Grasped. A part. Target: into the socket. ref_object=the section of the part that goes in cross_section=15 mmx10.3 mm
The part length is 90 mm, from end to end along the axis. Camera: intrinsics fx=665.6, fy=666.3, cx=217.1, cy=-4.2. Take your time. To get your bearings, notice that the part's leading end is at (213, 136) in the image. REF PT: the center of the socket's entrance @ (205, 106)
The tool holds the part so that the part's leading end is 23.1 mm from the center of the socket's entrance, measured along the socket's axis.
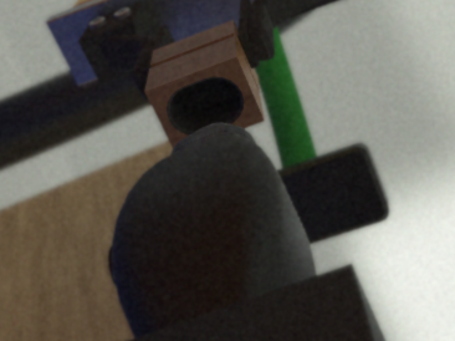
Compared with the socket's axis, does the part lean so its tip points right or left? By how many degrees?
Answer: Left, 0.5°
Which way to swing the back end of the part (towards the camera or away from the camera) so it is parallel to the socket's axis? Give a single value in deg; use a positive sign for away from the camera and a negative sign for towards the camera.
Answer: -1.4
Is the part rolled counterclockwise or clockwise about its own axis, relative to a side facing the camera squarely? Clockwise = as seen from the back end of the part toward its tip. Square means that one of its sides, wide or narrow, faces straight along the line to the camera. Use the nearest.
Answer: Counterclockwise
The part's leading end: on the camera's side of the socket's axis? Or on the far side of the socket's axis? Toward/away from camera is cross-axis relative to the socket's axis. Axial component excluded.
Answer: Camera's side
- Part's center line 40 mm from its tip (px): (216, 317)
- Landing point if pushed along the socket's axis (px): (212, 79)
